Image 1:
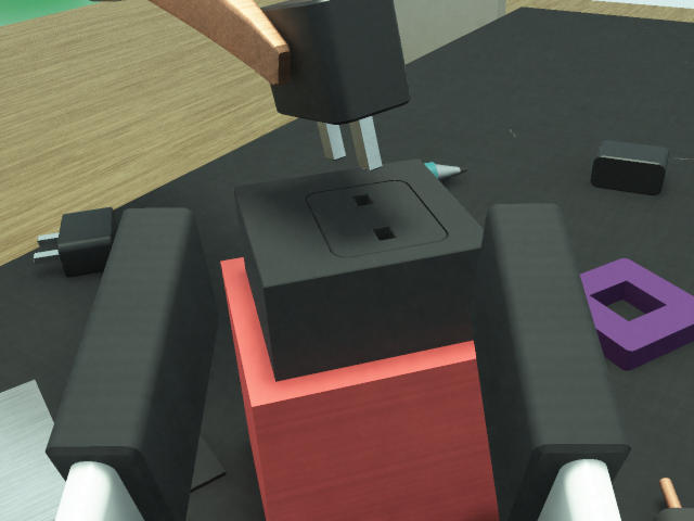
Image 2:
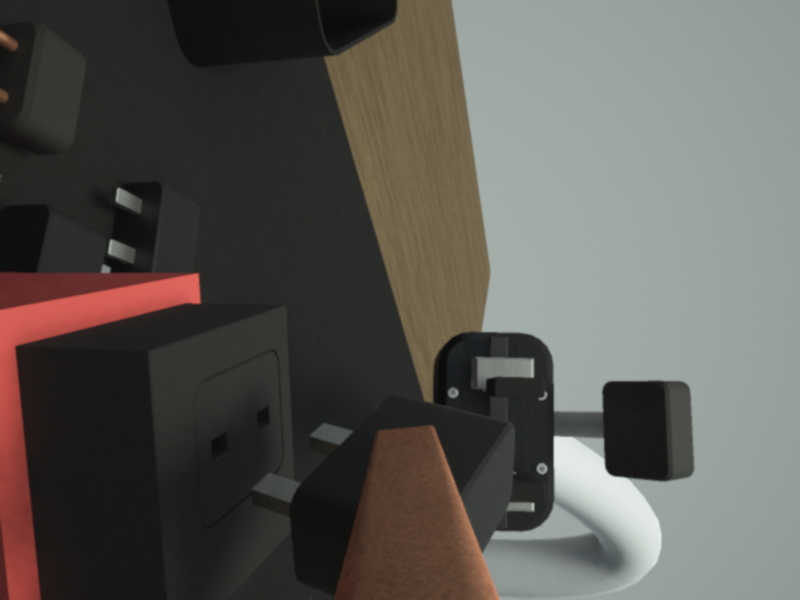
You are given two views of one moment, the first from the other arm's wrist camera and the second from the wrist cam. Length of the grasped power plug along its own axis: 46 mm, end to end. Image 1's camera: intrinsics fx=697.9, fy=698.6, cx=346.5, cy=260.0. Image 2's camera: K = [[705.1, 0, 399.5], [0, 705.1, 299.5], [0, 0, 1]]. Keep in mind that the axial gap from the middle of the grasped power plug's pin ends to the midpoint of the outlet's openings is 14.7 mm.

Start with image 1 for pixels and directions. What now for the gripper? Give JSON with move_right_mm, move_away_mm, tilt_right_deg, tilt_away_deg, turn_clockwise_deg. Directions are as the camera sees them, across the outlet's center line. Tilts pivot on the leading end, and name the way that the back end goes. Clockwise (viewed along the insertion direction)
{"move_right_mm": 5.4, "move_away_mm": -5.2, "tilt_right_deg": 10, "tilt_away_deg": -9, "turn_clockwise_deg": 14}
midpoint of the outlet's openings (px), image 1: [372, 215]
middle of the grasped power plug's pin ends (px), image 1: [352, 162]
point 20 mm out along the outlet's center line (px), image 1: [371, 152]
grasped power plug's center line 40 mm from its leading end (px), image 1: [321, 21]
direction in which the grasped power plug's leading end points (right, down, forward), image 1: [0.21, 0.90, 0.38]
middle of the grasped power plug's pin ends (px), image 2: [289, 460]
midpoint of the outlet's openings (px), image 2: [243, 431]
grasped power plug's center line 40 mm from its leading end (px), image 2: [449, 511]
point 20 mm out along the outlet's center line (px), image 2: [320, 436]
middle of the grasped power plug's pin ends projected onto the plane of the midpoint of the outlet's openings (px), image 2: [231, 455]
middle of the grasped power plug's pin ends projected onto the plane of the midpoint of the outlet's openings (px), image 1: [354, 207]
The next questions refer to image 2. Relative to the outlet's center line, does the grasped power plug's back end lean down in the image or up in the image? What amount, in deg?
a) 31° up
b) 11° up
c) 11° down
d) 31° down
c
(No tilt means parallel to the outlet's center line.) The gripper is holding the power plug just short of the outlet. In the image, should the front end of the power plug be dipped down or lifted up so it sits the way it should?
down
